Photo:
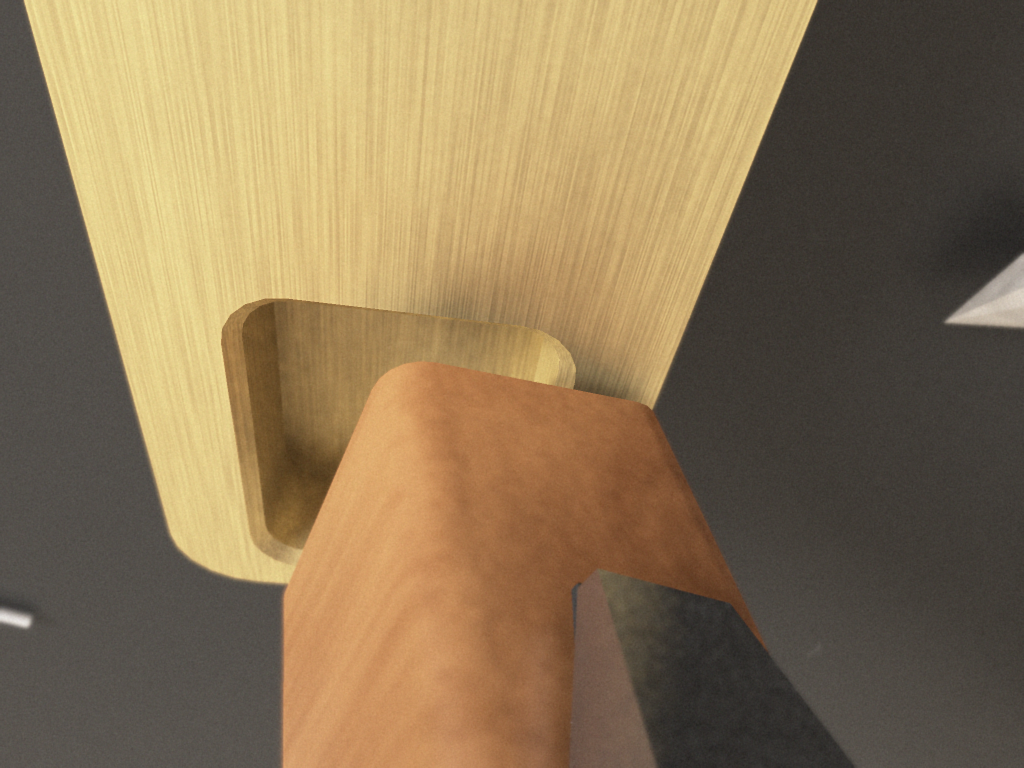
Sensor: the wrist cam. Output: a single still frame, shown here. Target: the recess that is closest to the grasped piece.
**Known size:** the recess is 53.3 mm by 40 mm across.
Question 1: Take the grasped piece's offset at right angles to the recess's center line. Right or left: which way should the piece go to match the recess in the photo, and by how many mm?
Left, 10 mm
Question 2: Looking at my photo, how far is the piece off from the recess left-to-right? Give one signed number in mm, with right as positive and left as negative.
+10 mm
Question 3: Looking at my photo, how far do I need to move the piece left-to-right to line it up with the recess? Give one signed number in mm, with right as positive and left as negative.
-10 mm
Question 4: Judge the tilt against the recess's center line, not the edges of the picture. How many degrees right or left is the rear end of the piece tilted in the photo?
12° right.
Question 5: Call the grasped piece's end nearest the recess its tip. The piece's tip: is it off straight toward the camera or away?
Away, by 2°.
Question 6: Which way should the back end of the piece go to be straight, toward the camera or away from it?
Away from the camera, by 2°.
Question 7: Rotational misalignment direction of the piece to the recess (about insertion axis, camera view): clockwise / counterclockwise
clockwise
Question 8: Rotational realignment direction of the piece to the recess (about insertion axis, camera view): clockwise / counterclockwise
counterclockwise
